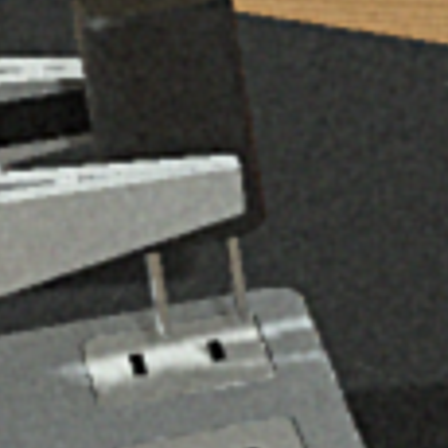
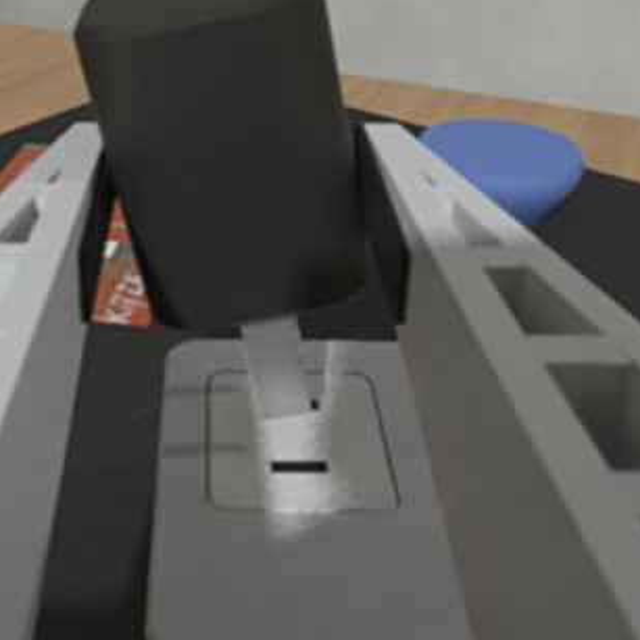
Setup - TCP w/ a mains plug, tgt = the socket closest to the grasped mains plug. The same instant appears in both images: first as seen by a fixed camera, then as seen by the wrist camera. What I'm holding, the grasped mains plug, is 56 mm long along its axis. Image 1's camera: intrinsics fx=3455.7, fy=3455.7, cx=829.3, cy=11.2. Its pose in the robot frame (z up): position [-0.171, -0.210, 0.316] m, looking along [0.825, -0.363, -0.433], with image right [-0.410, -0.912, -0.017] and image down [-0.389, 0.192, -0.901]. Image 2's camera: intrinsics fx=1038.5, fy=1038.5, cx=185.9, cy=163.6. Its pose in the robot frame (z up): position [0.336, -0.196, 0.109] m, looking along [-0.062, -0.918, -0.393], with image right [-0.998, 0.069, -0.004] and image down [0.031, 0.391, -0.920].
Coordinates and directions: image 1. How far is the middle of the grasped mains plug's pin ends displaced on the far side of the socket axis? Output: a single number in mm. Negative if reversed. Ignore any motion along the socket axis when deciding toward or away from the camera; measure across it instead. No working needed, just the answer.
2
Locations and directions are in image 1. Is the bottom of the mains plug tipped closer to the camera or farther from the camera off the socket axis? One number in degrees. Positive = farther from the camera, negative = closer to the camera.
-12
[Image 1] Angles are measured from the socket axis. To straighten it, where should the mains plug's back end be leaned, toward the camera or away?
It should be leaned toward the camera.
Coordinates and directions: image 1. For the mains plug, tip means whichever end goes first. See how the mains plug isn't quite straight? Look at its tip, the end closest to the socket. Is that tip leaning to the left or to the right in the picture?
Right
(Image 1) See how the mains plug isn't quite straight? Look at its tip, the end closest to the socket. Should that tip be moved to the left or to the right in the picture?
Left
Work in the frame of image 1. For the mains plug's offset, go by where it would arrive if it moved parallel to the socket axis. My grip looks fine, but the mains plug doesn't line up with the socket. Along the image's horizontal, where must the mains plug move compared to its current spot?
To the left of it.
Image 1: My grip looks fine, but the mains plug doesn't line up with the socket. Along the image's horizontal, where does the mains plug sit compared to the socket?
To the right of it.
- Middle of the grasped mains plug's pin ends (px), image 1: [203, 325]
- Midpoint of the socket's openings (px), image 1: [177, 357]
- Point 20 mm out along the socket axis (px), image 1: [165, 250]
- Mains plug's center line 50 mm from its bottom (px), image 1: [156, 30]
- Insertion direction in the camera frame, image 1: [0.02, 0.90, 0.43]
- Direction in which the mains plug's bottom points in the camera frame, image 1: [0.11, 0.96, 0.25]
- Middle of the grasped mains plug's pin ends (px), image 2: [284, 384]
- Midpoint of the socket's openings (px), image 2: [295, 434]
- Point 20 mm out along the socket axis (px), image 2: [301, 302]
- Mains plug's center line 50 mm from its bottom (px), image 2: [205, 33]
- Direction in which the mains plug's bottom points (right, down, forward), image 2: [0.22, 0.89, 0.40]
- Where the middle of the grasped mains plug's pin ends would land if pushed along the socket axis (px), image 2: [283, 411]
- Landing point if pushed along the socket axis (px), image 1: [206, 348]
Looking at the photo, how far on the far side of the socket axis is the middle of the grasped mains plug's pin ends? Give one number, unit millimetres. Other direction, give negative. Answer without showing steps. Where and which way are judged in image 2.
5
